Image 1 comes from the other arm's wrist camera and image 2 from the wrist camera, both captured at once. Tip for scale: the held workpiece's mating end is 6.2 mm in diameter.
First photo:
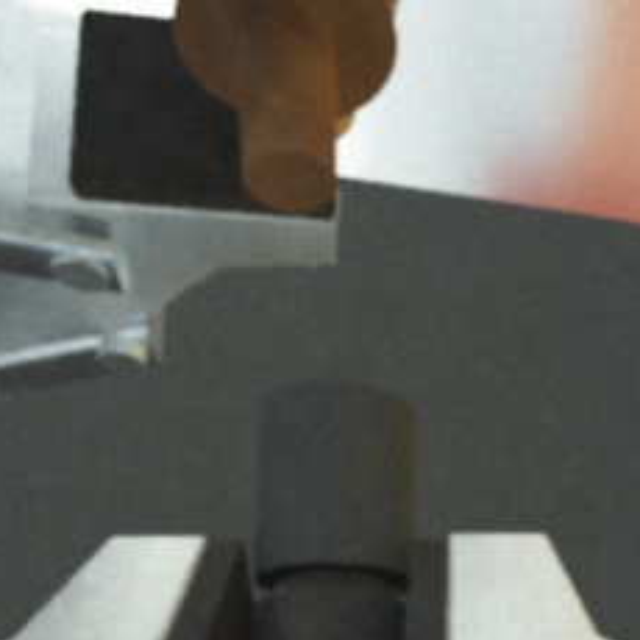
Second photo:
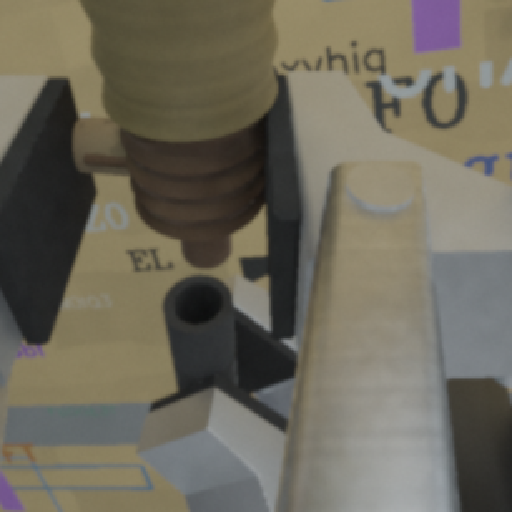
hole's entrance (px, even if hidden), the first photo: (338,416)
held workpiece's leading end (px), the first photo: (290,183)
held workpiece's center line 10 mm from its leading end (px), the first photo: (287,48)
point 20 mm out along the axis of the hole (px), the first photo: (342,145)
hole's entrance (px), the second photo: (197,302)
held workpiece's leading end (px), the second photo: (207,250)
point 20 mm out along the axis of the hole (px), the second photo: (185,202)
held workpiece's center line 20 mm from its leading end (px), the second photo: (194,122)
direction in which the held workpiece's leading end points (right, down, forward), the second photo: [0.00, 0.77, 0.64]
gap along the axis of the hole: 14.9 mm
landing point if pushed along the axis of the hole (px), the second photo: (213,321)
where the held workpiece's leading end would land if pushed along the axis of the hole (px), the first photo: (285,396)
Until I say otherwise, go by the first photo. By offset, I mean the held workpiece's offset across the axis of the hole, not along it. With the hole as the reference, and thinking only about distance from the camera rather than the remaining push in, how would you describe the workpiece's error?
Closer to the camera than the target
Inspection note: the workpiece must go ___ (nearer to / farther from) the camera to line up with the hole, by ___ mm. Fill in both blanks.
Farther from, 2.4 mm
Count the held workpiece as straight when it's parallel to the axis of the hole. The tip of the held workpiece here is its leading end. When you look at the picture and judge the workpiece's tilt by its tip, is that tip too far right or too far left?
The tip is too far right.
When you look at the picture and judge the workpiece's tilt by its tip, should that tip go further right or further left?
The tip should go further left.
